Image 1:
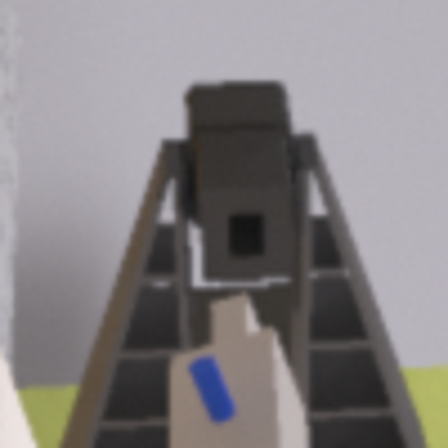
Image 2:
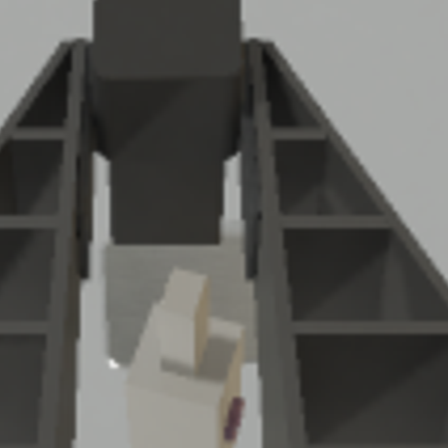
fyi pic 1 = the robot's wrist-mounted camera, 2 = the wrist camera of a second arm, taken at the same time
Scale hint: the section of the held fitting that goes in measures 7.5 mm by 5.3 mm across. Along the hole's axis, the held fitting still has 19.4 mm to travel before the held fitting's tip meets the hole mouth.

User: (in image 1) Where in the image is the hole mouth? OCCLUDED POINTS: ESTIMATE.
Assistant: (246, 236)
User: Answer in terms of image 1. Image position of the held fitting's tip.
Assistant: (236, 318)
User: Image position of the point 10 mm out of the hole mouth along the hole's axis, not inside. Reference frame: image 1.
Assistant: (250, 270)
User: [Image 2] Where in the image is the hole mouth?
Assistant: (166, 195)
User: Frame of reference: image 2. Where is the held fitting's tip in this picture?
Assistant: (183, 292)
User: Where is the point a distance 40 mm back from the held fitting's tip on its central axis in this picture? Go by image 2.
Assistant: (186, 422)
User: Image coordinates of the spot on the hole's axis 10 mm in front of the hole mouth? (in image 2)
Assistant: (165, 240)
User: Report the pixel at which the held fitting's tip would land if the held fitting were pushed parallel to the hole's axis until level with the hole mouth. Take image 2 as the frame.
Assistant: (185, 208)
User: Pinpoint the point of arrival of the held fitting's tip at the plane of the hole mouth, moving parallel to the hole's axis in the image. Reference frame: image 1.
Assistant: (230, 249)
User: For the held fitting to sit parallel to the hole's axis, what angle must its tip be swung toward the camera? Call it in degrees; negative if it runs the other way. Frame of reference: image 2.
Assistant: -2
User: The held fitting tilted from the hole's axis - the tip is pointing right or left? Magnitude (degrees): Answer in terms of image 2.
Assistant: Left, 2°
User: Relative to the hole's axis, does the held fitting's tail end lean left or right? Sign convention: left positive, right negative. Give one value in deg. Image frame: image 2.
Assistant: -2
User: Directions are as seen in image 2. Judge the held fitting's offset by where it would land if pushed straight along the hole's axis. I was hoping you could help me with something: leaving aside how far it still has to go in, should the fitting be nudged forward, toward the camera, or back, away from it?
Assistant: back
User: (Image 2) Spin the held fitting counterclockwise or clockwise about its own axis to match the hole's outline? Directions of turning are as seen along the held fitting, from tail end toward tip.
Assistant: Clockwise
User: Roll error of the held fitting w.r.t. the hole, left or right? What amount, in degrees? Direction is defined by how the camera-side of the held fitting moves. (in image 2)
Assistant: Left, 18°
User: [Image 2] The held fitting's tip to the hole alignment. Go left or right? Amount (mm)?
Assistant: Left, 2.6 mm
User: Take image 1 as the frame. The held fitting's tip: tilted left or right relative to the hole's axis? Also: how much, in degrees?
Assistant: Right, 1°
